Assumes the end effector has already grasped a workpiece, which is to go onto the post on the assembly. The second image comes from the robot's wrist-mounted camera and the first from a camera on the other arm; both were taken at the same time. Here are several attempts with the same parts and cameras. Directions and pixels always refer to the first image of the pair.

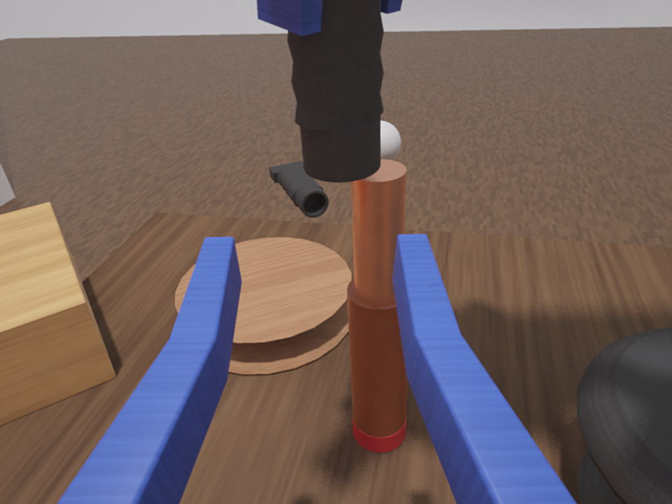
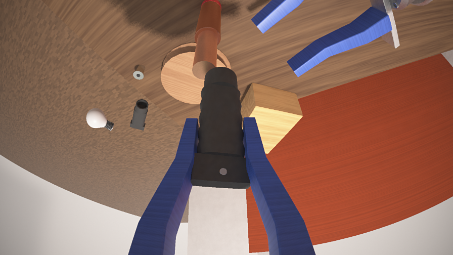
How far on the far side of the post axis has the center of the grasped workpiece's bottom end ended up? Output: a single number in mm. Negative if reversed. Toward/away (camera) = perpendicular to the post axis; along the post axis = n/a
-5.7
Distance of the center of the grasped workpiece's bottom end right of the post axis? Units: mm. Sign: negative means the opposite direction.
-10.5
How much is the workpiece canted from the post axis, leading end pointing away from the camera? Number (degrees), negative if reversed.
0
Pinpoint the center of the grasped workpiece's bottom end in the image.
[342, 166]

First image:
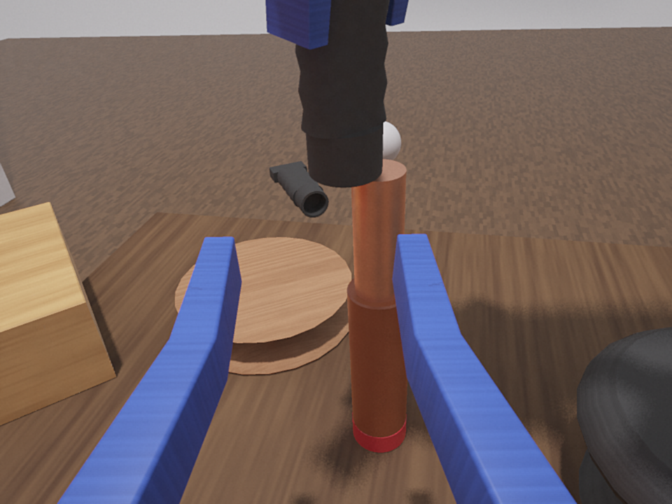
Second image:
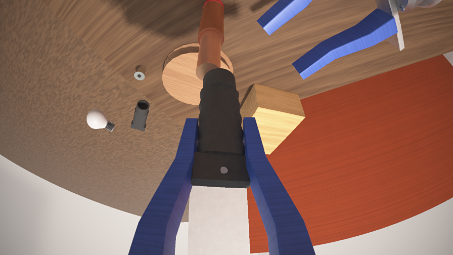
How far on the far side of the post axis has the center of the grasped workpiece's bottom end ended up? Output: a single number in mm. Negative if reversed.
-1.3
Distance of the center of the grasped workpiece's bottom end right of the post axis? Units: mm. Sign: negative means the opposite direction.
-9.8
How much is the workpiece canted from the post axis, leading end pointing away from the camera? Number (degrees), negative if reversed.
2
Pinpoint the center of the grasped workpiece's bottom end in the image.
[345, 170]
